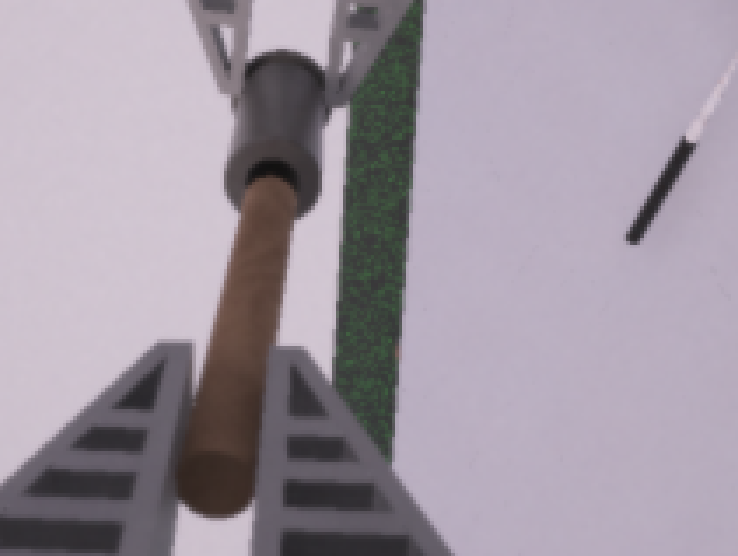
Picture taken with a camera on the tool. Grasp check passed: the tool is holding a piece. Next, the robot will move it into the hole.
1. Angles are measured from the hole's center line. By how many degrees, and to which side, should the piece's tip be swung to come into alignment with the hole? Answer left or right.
2 degrees, left

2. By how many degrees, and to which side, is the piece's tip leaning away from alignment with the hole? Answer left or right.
2 degrees, right

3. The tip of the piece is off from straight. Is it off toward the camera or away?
away

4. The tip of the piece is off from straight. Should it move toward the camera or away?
toward
